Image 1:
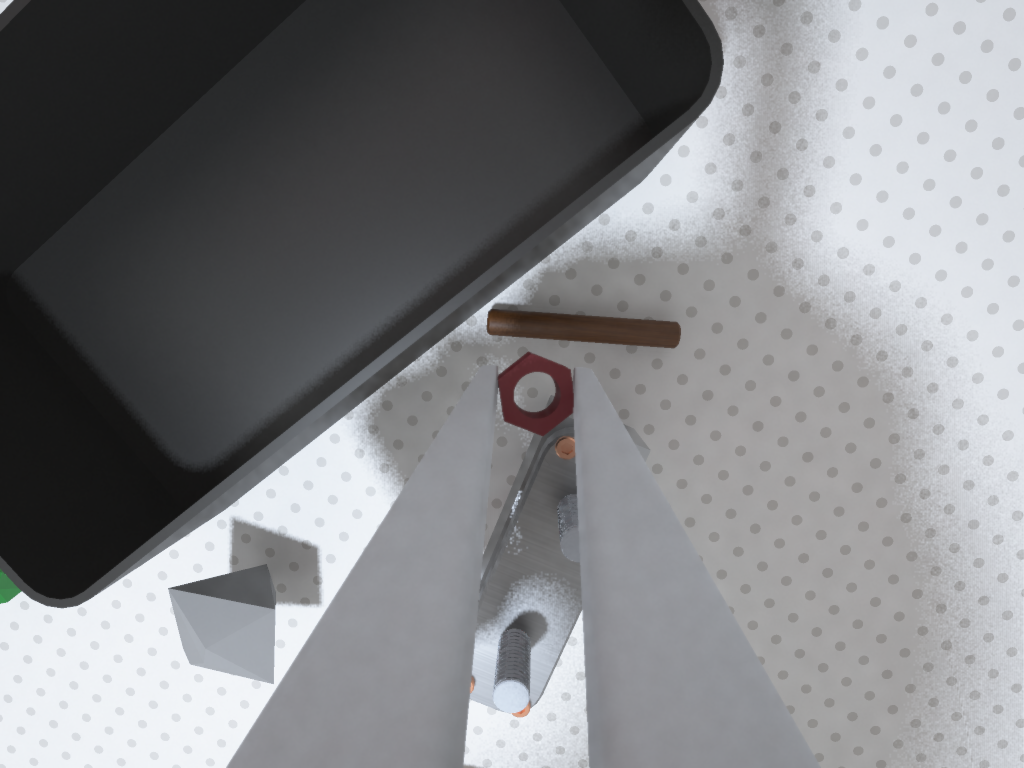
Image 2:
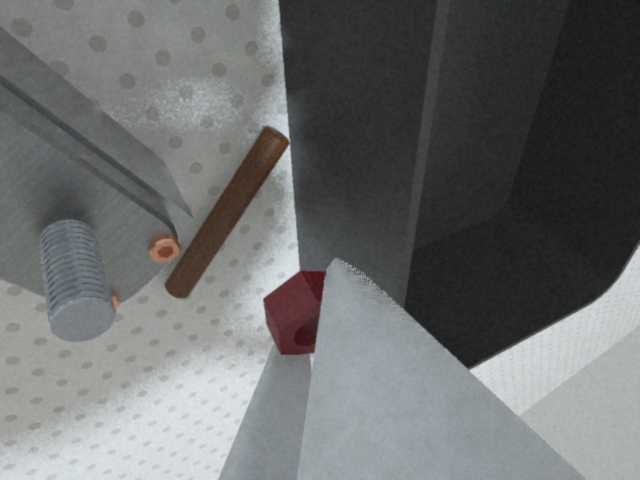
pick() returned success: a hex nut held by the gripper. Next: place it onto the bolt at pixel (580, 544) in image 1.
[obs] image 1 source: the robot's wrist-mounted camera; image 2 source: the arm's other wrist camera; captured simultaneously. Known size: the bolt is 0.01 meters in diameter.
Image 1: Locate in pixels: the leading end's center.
[533, 390]
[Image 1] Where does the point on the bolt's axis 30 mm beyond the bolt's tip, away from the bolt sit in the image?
[592, 614]
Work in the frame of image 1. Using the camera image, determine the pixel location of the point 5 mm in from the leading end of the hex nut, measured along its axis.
[535, 393]
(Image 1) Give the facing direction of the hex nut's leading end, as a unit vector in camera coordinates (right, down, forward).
[-0.06, -0.12, 0.99]
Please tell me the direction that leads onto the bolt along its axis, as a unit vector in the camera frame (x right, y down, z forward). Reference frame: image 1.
[0.05, -0.15, 0.99]
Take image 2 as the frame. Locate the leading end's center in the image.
[300, 297]
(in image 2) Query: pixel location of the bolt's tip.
[83, 321]
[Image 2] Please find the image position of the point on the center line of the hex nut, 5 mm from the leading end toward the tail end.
[310, 315]
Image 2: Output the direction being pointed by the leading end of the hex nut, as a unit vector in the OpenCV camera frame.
[-0.43, -0.67, 0.60]
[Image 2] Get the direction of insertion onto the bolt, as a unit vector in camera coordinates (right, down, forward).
[-0.47, -0.59, 0.66]
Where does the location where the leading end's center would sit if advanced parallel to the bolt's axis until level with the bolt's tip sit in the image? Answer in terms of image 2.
[298, 293]
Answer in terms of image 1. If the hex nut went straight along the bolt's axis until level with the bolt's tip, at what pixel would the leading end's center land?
[533, 389]
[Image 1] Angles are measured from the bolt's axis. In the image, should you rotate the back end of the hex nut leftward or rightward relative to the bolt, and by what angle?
Leftward, 6.0°
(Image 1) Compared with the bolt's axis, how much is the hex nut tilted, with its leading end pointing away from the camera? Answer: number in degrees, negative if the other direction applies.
0.8
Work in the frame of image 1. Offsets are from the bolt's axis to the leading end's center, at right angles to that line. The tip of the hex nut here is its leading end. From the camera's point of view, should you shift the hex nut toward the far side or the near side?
The far side
